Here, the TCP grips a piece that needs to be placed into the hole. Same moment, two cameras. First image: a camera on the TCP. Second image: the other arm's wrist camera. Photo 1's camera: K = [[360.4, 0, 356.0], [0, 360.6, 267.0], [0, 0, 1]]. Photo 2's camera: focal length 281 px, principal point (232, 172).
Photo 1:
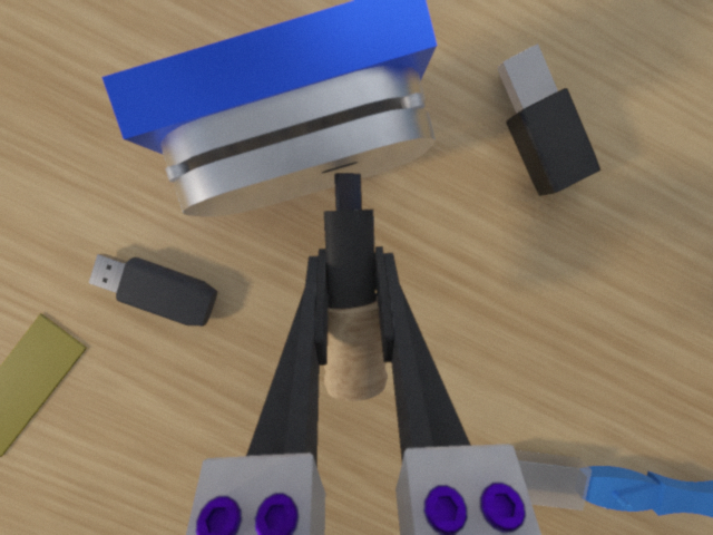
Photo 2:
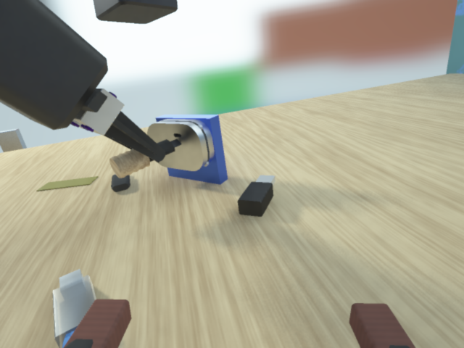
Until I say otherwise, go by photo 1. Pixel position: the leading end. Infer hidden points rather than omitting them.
(347, 173)
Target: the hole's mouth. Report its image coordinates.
(339, 167)
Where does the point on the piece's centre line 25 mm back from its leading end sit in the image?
(351, 267)
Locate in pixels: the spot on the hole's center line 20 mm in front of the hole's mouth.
(362, 245)
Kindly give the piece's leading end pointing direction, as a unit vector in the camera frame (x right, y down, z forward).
[-0.04, -0.99, -0.17]
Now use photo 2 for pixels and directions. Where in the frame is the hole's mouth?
(177, 135)
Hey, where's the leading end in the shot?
(179, 141)
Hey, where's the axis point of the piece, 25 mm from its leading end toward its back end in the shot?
(154, 151)
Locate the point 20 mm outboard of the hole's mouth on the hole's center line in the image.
(161, 142)
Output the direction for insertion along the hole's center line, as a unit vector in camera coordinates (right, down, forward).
[0.54, -0.39, 0.75]
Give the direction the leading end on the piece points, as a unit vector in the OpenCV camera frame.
[0.72, -0.40, 0.57]
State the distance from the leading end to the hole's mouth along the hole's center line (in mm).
1 mm
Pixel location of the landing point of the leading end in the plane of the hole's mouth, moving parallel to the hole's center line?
(180, 141)
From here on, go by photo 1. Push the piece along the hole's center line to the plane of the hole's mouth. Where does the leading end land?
(346, 169)
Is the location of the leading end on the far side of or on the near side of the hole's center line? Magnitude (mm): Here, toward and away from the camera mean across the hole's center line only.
Far side, 5 mm
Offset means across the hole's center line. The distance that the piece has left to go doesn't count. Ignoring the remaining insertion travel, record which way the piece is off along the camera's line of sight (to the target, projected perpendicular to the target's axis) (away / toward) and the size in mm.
Away, 5 mm
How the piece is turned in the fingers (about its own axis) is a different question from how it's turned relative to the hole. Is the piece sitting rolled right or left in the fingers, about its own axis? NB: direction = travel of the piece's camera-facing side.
Right
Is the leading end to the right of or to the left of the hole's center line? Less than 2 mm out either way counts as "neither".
neither
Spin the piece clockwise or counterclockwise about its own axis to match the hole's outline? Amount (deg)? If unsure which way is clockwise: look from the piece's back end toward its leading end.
Counterclockwise, 31 degrees
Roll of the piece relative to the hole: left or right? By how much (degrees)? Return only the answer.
Right, 31 degrees
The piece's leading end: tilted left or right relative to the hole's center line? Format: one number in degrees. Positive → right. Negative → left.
14
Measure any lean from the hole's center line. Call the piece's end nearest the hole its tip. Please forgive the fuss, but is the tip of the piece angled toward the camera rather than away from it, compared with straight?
Yes
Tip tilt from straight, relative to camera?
3° toward the camera.
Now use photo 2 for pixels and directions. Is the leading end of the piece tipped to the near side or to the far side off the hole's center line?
Near side
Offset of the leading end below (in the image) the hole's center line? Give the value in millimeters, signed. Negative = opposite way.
6
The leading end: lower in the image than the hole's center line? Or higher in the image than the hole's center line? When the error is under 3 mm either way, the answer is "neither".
Lower
